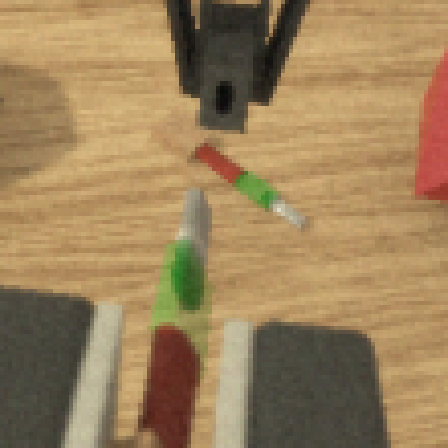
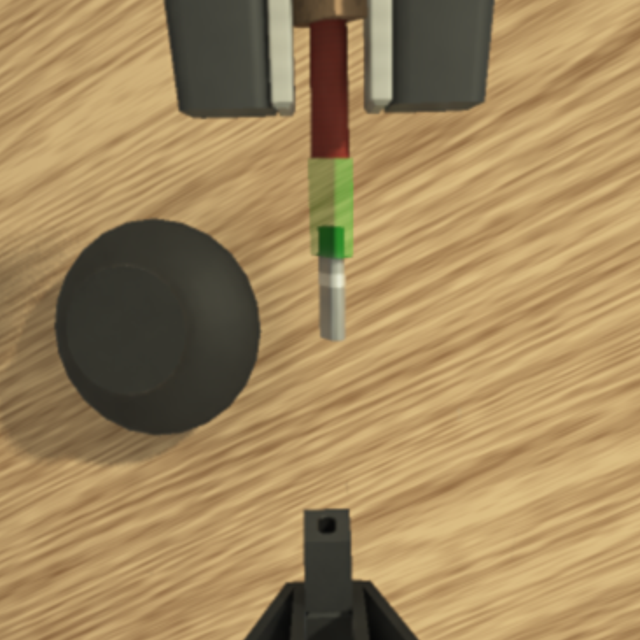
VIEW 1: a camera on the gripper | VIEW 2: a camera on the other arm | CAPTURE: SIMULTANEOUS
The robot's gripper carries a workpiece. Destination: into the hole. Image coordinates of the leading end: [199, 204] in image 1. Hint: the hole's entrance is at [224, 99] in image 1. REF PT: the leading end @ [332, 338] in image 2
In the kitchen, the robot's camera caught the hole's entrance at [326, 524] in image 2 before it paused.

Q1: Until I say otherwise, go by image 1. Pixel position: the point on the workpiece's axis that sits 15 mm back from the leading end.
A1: [181, 319]
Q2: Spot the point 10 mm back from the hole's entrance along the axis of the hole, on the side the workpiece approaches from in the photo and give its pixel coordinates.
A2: [219, 136]
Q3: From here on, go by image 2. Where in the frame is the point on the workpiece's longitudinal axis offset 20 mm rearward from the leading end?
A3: [329, 144]
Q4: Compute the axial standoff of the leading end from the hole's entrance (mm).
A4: 23
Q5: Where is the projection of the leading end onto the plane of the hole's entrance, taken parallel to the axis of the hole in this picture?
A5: [335, 520]
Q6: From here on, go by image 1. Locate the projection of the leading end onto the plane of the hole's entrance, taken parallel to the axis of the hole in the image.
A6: [214, 106]
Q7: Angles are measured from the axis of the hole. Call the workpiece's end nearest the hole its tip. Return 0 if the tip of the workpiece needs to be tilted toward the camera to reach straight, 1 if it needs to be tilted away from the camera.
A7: 1
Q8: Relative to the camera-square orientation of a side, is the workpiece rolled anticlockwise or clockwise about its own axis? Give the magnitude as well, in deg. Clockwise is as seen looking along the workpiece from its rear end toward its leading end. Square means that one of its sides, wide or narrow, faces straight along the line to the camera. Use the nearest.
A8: Can't tell exactly from this view: probably between 17 deg anticlockwise and 46 deg anticlockwise. I'd look again from closer, or from another side.
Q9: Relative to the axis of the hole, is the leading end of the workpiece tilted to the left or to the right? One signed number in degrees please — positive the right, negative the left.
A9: 0
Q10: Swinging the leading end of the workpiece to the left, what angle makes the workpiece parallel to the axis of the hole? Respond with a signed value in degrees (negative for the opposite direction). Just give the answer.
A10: 0
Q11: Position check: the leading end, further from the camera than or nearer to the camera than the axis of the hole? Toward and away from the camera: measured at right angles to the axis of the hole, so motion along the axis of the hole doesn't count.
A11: Further
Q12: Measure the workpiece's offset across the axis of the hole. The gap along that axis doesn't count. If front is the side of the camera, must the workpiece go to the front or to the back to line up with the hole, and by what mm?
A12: To the front, 1 mm.
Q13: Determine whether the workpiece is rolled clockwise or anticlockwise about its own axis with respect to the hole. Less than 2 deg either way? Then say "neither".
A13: Anticlockwise
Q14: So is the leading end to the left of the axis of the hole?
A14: Yes
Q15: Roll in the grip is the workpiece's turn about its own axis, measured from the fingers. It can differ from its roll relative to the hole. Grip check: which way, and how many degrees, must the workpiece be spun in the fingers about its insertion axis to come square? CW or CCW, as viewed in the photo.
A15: CW 29°
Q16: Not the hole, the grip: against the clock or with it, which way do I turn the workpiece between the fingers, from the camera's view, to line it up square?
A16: with
